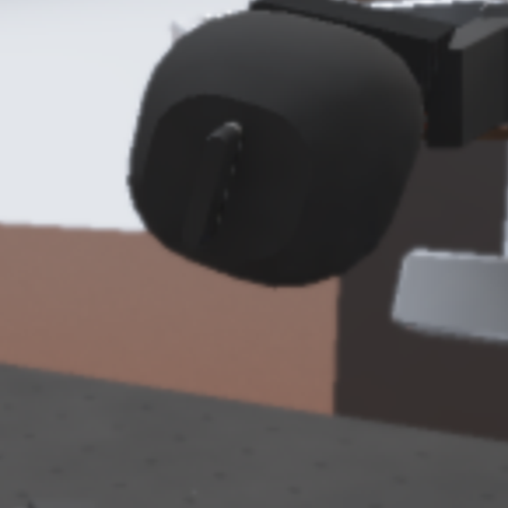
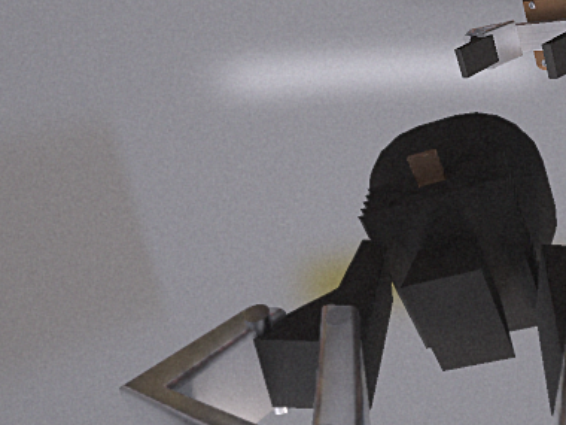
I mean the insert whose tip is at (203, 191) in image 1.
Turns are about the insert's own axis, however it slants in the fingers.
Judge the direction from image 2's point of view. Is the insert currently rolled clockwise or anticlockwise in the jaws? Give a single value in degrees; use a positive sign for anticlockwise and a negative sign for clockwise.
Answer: 19

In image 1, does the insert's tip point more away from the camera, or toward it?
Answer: toward

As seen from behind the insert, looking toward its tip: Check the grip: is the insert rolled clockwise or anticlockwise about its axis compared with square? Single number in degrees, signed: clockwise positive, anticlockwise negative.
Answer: -19

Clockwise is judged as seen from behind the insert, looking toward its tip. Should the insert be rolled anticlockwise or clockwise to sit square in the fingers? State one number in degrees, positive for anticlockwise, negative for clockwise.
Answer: -19
